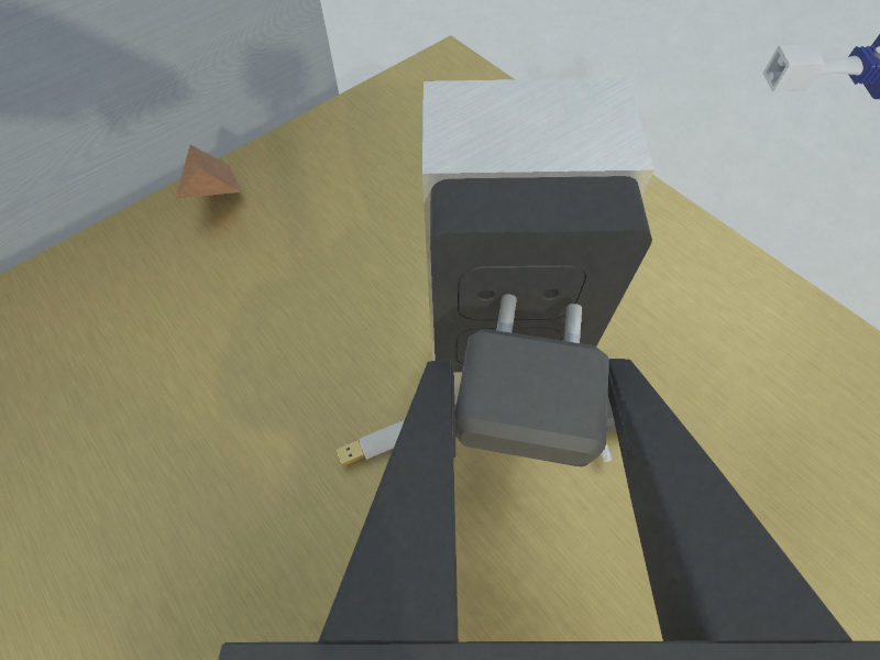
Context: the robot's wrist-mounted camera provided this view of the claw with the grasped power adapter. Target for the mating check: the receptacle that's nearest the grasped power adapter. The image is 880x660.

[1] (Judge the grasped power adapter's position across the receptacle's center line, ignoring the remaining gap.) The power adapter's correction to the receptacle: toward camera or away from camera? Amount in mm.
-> Toward camera, 1.4 mm.
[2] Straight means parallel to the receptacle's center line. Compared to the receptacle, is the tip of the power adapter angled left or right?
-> Right.
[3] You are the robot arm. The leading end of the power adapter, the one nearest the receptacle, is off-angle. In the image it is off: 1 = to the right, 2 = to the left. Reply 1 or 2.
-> 1
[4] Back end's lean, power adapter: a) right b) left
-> b
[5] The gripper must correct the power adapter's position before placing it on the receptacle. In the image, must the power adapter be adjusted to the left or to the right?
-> To the left
